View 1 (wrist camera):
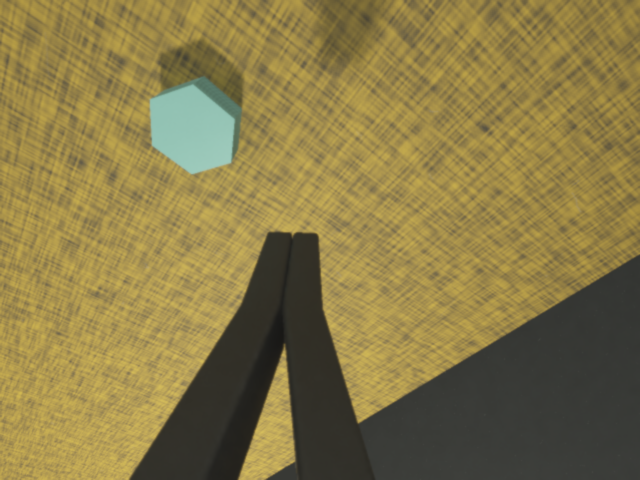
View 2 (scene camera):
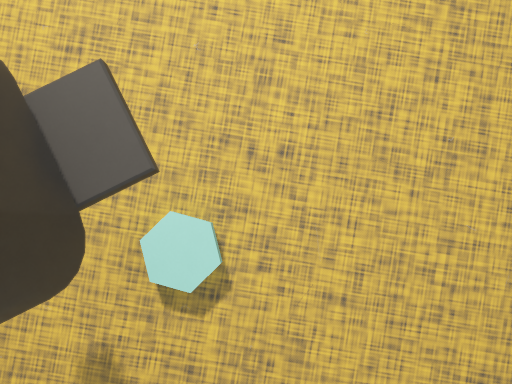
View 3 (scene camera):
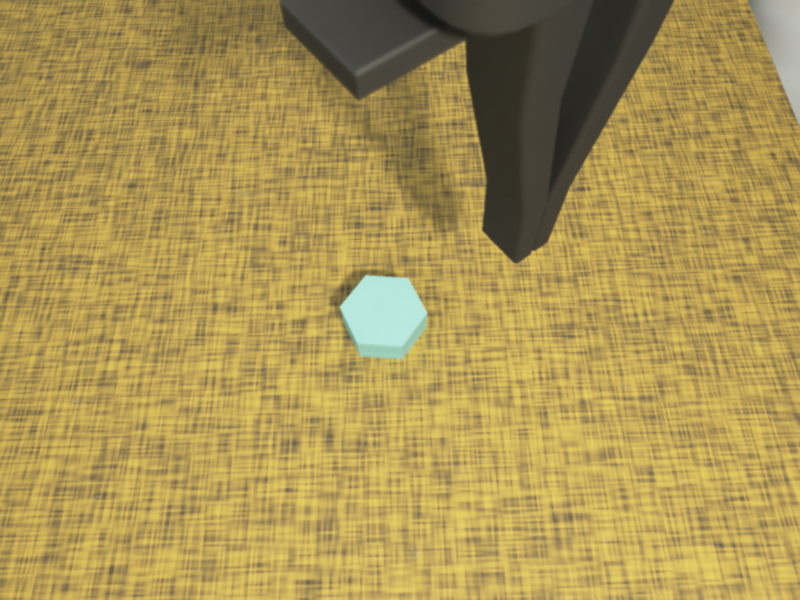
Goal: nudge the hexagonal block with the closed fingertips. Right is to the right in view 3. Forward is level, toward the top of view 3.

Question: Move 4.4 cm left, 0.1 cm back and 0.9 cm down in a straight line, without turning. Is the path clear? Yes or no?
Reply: Yes
